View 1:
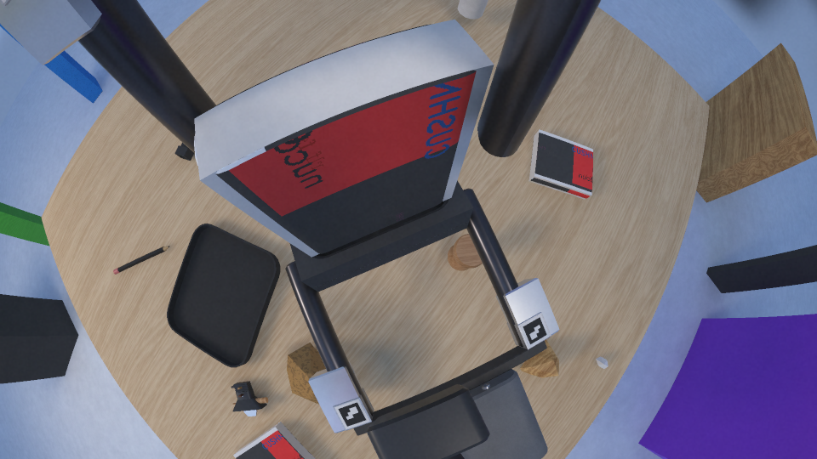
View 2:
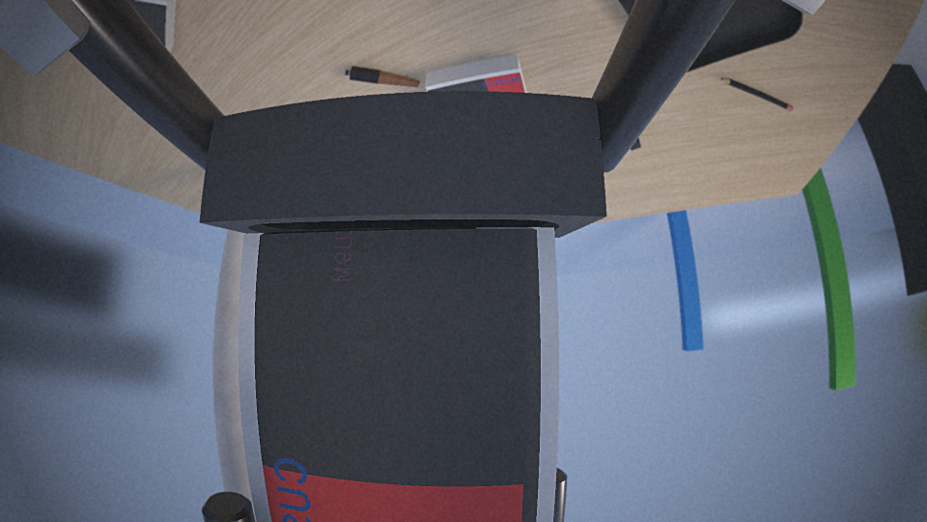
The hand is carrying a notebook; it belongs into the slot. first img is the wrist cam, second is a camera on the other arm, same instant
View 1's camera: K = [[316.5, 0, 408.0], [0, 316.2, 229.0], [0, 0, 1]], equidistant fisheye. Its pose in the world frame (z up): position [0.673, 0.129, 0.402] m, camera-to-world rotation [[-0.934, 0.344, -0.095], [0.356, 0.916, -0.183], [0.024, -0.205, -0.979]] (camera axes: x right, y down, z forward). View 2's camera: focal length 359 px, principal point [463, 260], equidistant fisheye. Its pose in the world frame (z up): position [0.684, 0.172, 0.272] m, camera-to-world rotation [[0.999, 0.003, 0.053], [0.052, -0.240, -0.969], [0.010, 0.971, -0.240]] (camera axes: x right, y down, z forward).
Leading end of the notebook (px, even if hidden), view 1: [373, 209]
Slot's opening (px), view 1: [373, 211]
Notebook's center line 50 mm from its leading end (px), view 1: [358, 165]
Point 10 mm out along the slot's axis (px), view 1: [371, 203]
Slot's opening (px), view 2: [396, 228]
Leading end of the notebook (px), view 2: [395, 239]
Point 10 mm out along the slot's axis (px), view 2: [395, 266]
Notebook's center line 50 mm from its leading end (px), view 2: [396, 431]
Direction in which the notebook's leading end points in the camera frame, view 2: [-0.01, -0.99, 0.17]
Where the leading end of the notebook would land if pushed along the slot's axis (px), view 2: [396, 228]
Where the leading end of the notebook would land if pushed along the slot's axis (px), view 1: [374, 211]
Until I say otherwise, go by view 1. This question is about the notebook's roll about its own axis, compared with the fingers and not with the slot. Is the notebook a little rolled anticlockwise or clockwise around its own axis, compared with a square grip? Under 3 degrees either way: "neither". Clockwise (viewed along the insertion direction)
Anticlockwise
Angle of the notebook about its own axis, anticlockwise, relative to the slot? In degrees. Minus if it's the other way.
0
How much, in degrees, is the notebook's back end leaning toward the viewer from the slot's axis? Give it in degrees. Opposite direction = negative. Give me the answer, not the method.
7
